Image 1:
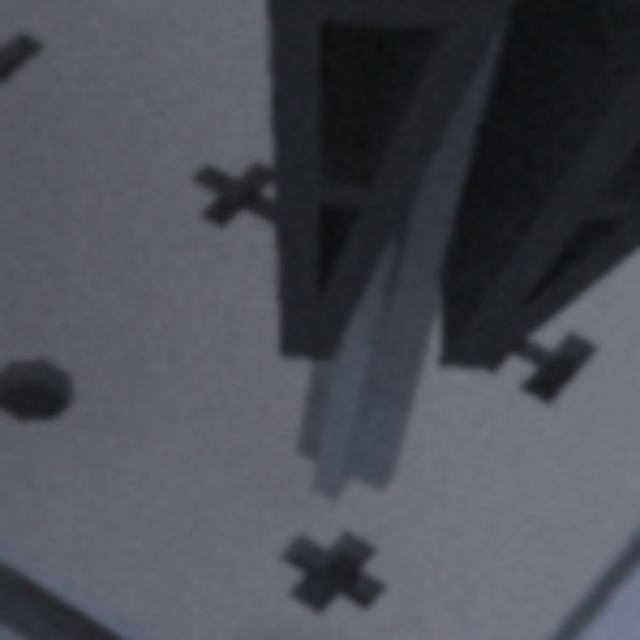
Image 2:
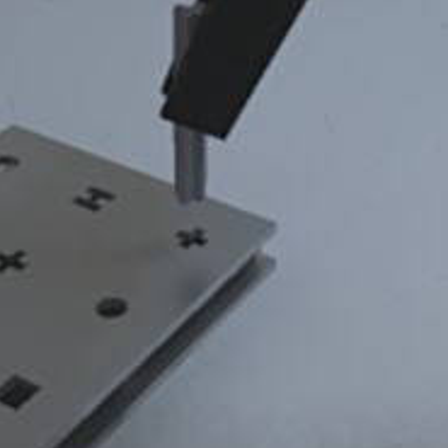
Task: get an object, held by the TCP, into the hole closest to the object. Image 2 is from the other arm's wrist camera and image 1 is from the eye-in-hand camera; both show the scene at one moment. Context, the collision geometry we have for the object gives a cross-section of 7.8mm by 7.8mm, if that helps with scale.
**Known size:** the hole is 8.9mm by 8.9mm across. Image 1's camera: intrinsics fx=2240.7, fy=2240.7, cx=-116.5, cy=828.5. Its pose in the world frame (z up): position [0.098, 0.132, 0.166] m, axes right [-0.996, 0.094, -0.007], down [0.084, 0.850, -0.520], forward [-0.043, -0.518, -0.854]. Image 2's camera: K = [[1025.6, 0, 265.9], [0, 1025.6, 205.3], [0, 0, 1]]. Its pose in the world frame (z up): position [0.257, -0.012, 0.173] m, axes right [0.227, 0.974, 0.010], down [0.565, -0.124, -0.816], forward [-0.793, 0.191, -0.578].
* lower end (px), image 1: (345, 462)
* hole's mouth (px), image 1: (333, 571)
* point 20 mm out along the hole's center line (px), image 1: (375, 410)
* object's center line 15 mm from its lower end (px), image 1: (374, 334)
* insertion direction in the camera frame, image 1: [0.01, 0.52, 0.85]
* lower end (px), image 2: (189, 196)
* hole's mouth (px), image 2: (191, 237)
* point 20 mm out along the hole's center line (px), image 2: (188, 172)
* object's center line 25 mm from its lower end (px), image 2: (190, 109)
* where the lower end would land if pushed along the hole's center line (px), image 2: (191, 241)
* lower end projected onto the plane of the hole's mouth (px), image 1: (317, 570)
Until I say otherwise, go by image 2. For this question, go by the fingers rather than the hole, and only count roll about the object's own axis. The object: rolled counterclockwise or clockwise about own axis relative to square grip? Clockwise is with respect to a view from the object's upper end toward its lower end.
clockwise
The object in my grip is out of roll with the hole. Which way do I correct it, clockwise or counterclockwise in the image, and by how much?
Clockwise, by 8°.
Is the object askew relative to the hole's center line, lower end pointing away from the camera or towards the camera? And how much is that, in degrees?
2° away
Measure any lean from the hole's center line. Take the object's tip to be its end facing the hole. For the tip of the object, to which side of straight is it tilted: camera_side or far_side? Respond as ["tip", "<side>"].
["tip", "far_side"]
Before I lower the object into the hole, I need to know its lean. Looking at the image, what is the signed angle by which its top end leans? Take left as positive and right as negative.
-2°
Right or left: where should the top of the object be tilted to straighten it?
left
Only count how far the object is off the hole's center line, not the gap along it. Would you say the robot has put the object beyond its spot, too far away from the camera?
No
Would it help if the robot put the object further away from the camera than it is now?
Yes
